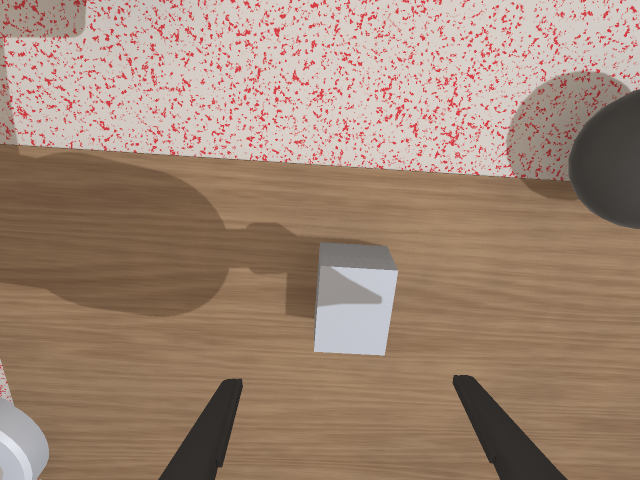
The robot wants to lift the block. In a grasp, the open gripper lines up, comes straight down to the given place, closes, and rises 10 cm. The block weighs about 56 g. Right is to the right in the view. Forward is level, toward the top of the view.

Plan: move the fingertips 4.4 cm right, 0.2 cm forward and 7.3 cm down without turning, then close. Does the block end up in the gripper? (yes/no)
no

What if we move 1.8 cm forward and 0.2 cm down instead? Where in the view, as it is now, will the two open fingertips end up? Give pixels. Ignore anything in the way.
[240, 339] and [456, 336]

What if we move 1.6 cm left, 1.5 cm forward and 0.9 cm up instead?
[189, 365] and [421, 362]

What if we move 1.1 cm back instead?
[244, 404] and [449, 401]

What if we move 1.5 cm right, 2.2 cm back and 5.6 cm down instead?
[290, 341] and [439, 338]

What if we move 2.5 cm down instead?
[253, 342] and [433, 339]

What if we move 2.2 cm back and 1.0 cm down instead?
[250, 405] and [438, 402]

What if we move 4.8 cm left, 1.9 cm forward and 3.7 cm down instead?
[150, 293] and [327, 290]
